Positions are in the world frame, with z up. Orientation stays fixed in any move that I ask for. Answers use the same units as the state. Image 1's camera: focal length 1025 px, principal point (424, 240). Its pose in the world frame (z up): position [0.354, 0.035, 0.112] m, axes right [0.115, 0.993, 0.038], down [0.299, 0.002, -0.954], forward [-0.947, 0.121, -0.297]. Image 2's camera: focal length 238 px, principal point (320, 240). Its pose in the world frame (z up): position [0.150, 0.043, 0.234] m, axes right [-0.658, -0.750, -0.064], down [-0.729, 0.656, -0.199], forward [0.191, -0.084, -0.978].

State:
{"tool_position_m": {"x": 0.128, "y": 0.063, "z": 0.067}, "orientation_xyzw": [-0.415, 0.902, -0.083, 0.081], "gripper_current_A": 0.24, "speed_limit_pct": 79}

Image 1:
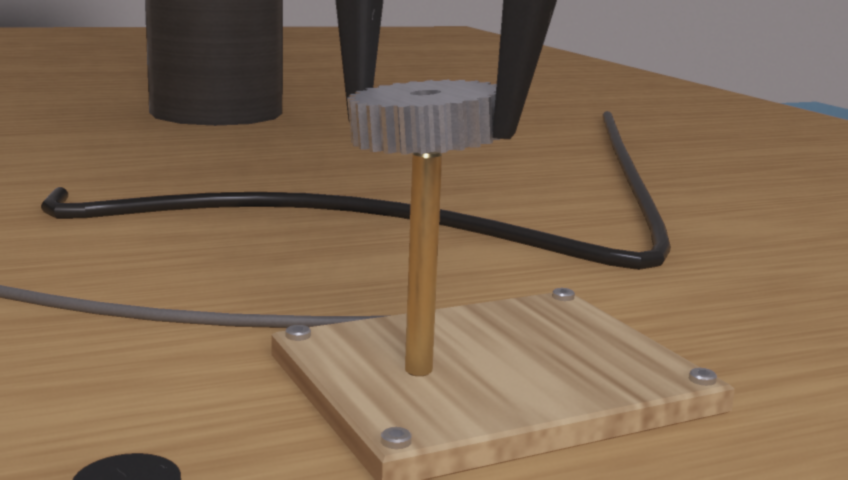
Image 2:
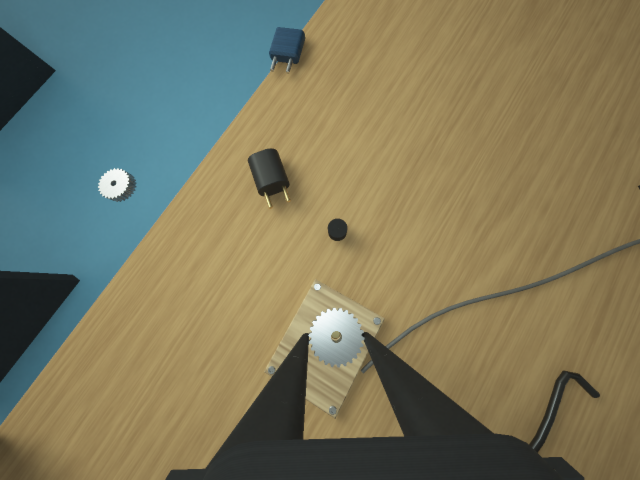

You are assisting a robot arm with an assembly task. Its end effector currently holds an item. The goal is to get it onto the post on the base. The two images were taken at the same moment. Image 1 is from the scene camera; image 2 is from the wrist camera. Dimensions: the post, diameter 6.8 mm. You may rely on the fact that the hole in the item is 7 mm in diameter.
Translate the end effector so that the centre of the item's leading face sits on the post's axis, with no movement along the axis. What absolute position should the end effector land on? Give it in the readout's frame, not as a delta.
{"x": 0.128, "y": 0.063, "z": 0.067}
